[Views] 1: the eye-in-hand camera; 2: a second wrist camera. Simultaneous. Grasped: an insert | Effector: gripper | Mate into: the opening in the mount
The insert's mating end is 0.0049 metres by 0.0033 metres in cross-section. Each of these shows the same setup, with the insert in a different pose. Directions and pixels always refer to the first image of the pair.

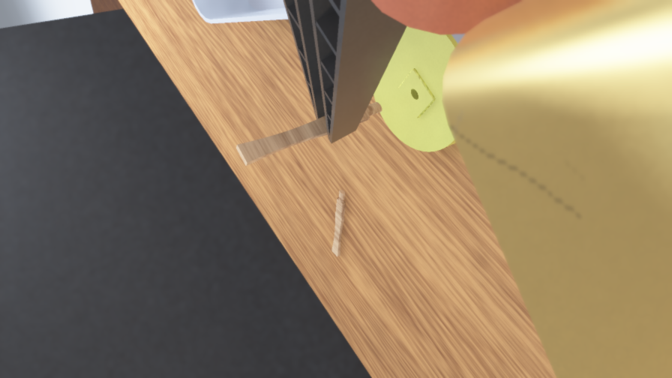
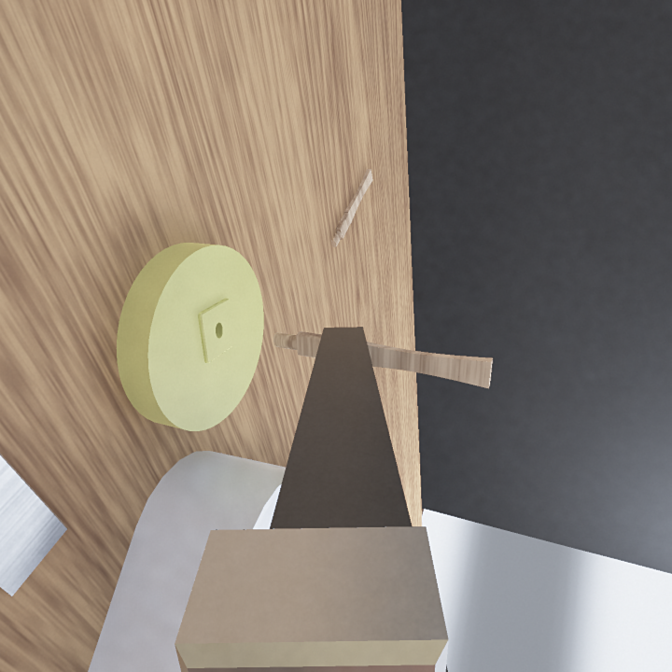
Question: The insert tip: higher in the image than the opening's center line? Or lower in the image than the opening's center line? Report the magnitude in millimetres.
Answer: 0.0 mm
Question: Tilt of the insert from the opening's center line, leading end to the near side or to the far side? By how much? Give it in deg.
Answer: 0.0 degrees
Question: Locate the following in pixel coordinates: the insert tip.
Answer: (379, 106)
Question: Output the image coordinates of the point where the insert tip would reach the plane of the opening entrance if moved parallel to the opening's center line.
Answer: (414, 94)

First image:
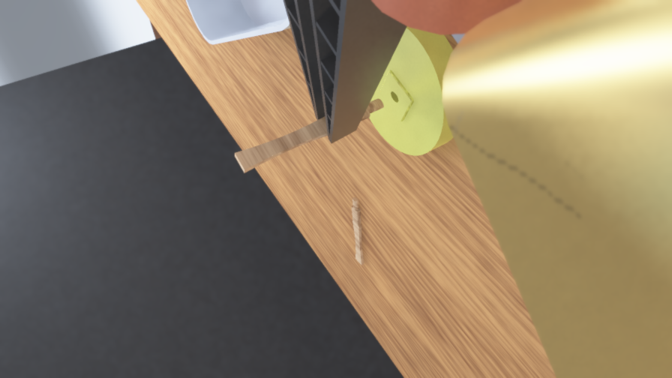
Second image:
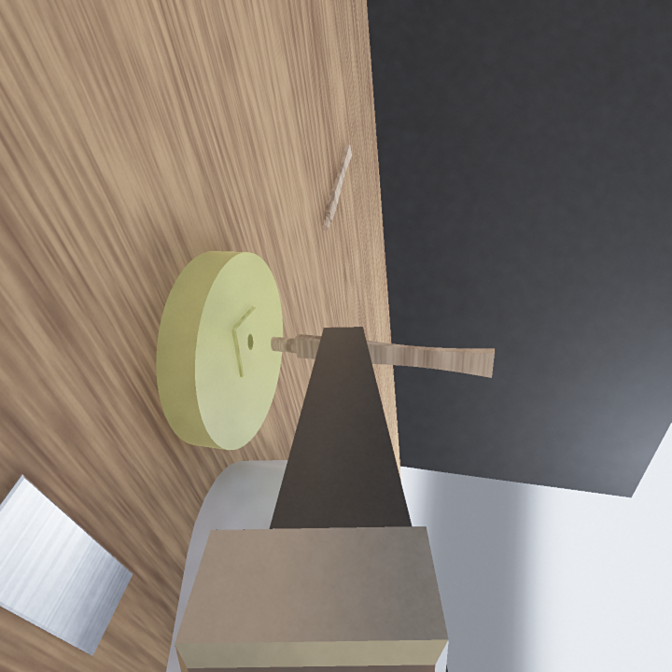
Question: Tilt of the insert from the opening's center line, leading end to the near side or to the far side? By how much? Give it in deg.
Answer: near side, 0.2 degrees
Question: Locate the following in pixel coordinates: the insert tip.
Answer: (380, 103)
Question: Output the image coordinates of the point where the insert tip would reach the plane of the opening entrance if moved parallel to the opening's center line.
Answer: (394, 97)

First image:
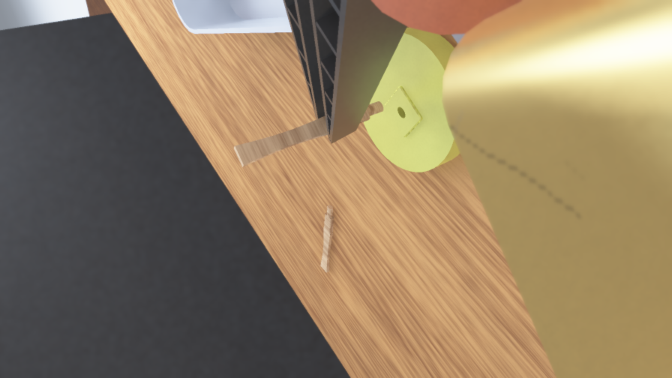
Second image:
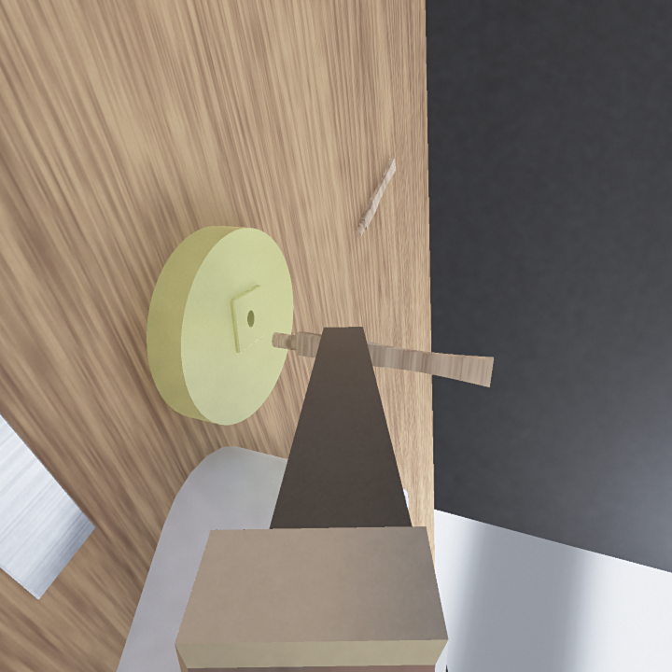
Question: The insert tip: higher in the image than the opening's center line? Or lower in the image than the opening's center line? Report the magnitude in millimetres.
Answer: higher, 5.6 mm
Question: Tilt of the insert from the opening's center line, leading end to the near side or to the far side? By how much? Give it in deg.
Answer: near side, 4.9 degrees
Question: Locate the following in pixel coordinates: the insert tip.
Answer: (380, 106)
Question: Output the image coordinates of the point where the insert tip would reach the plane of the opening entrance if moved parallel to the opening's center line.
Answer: (394, 101)

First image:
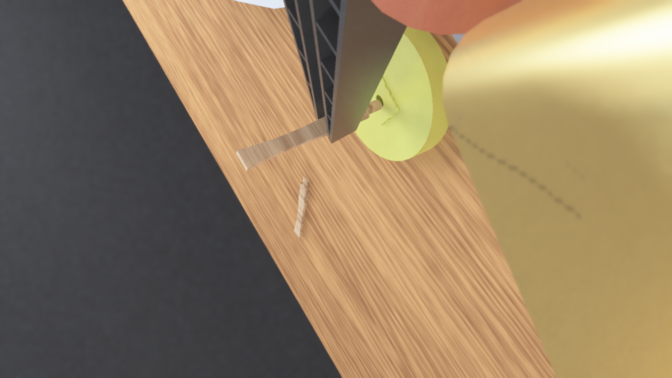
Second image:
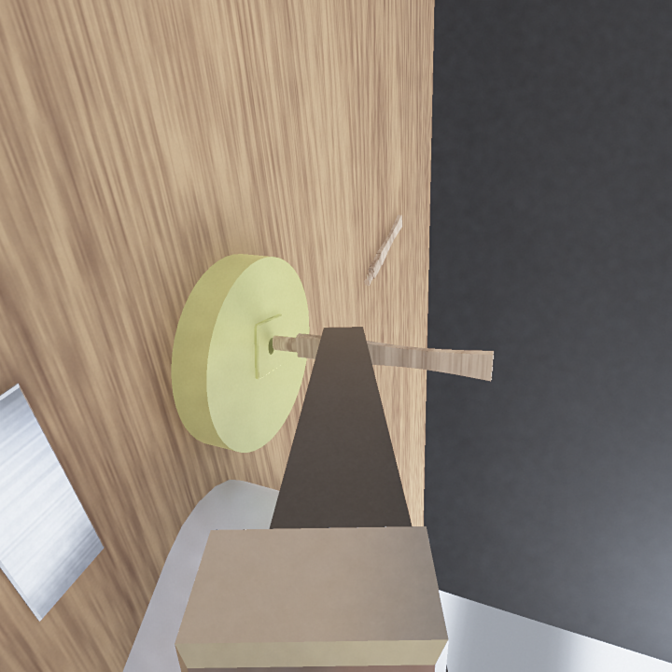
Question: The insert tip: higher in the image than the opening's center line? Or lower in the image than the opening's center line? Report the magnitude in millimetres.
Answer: lower, 1.3 mm
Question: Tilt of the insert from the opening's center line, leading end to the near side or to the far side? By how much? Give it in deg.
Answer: near side, 2.1 degrees
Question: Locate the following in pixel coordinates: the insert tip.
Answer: (379, 104)
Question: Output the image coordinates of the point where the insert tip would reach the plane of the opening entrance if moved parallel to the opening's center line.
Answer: (381, 103)

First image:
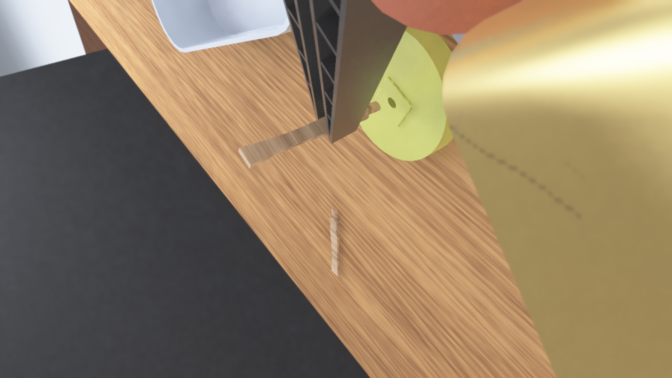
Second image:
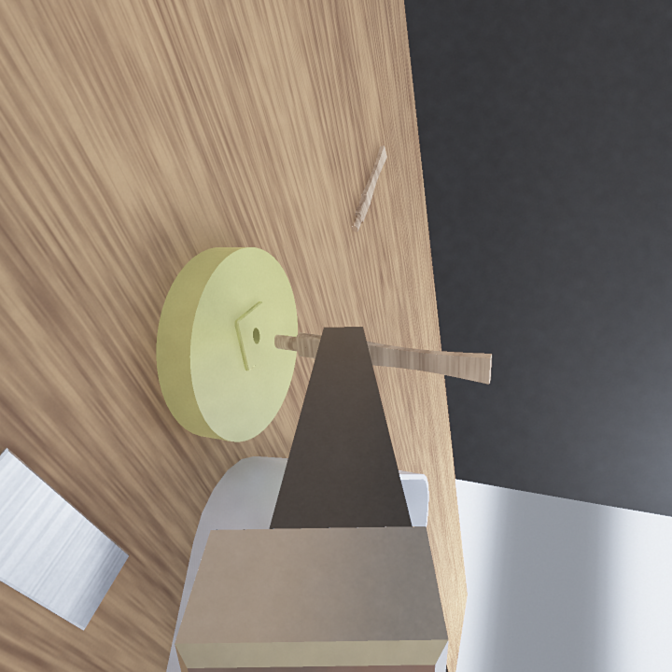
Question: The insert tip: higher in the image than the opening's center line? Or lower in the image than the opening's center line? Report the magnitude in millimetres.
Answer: higher, 1.5 mm
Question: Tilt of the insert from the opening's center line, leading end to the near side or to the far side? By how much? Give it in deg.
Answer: far side, 1.2 degrees
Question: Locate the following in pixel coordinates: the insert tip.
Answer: (377, 105)
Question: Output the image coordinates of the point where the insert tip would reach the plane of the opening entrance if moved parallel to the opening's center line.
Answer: (388, 100)
